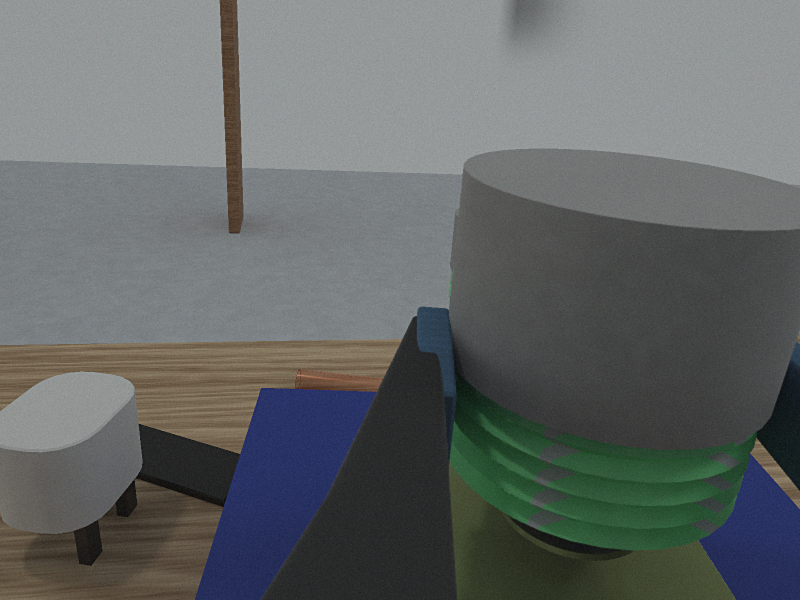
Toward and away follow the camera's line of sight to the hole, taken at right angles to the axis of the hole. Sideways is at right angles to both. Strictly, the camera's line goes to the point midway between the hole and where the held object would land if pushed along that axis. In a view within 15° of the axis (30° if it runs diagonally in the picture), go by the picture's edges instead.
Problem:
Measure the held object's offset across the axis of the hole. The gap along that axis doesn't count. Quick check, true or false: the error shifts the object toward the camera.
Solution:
True
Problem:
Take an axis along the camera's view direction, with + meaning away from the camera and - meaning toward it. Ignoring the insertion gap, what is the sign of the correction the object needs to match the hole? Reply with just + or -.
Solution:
+
